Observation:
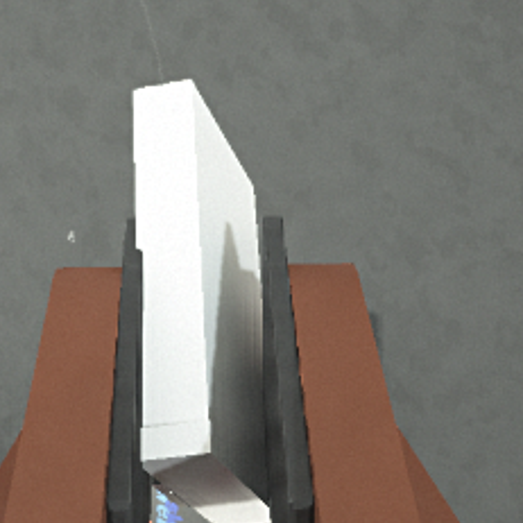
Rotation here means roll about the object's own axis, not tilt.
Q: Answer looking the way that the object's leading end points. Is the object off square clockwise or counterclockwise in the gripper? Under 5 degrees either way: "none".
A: counterclockwise
